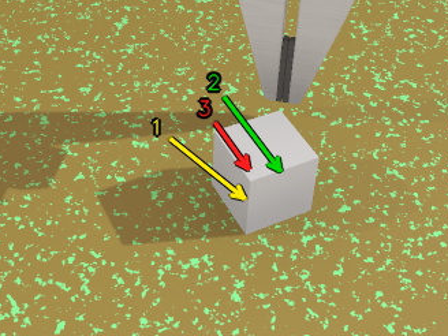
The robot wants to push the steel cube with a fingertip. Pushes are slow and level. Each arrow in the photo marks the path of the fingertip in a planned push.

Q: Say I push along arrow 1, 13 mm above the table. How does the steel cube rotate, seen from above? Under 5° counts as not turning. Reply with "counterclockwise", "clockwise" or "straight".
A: counterclockwise
